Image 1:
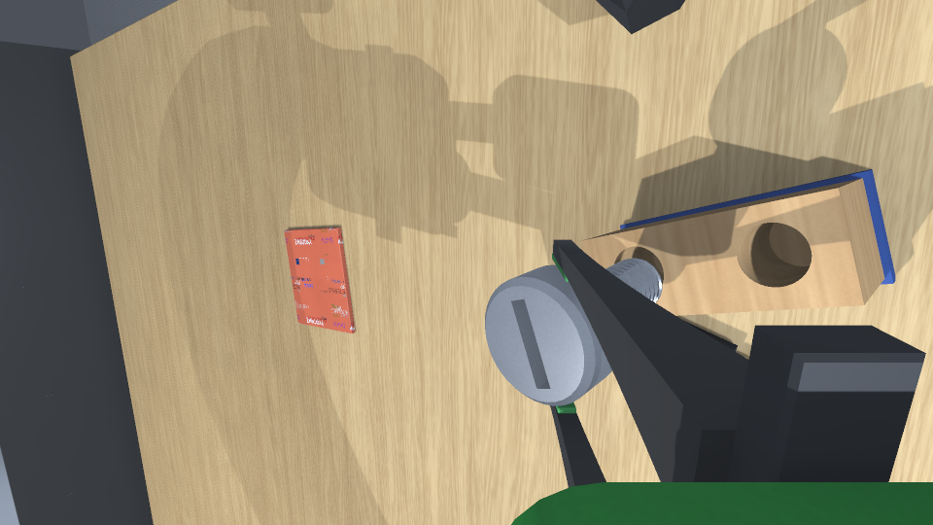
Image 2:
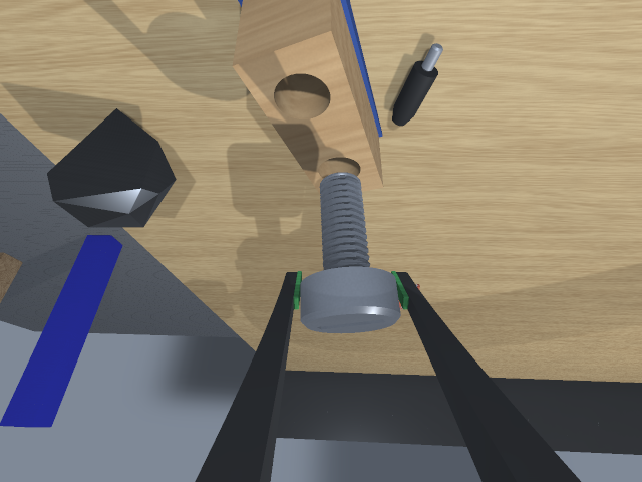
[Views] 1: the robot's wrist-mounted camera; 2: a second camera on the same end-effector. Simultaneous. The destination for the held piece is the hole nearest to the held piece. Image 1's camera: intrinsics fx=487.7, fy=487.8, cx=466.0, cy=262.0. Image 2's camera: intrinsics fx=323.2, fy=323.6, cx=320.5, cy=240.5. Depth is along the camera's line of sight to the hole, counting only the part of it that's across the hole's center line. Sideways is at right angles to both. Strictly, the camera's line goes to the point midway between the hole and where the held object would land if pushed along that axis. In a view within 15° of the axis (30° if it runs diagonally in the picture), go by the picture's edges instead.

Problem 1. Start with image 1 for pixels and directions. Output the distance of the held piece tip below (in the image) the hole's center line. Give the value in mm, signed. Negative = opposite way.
3.5

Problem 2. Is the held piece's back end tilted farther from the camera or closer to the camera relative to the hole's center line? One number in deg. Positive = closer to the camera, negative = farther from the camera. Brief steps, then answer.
If it were straight, the held piece would be seen about 31° from end-on
It's seen about 30° from end-on
Its back end leans 31 - 30 = 1° closer to the camera, so its tip points farther from the camera
=> 1

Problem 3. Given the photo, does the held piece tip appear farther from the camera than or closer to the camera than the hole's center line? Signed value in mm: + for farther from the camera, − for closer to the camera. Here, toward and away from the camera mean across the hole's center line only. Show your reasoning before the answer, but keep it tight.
Image 1: tip at (637,283), hole at (637,272)
Image 2: tip at (340,184), hole at (339,170)
Let g be the gap along the axis, d the offset away from image 1's camera, and s the offset downward in image 1
s ≈ 3.5 mm
In image 1 it looks 1.7 mm out along the axis: 0.51 g + 0.86 d - 0.01 s = 1.7
In image 2 it looks 6.3 mm out along the axis: 0.81 g + 0.51 d - 0.3 s = 6.3
Solving: g = 12.5 mm, d = -5.4 mm
=> -5.4

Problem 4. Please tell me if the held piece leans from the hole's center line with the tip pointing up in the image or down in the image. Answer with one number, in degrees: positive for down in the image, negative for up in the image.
-3

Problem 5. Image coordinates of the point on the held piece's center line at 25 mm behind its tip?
(603,302)

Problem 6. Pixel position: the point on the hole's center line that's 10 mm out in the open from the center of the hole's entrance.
(624,278)

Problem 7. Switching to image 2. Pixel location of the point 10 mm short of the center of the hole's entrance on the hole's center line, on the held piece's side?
(339,187)

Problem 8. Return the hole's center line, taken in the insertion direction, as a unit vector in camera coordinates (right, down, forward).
[0.00, -0.92, 0.40]

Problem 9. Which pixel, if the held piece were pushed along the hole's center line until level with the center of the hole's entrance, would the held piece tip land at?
(339,162)

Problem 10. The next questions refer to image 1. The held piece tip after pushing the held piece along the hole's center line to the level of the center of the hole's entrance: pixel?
(653,276)

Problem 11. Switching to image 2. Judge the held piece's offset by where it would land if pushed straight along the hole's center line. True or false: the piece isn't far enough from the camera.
True

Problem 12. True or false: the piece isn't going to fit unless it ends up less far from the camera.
False
